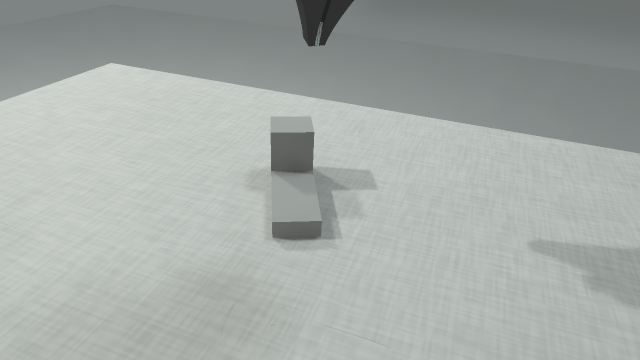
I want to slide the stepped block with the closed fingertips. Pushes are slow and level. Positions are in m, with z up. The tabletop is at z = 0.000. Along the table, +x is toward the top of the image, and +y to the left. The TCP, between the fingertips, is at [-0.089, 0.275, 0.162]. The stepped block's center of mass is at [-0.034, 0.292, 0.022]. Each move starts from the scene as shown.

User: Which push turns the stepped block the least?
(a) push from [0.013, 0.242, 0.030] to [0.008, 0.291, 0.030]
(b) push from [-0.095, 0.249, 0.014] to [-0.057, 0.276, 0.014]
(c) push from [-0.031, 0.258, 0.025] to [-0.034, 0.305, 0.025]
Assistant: (c)

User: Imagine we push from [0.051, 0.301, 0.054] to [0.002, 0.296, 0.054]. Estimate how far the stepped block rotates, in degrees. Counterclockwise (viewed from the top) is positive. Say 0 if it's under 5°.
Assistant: 0

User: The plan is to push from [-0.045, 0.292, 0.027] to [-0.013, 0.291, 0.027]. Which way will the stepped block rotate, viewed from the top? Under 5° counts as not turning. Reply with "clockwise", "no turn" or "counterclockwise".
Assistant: no turn
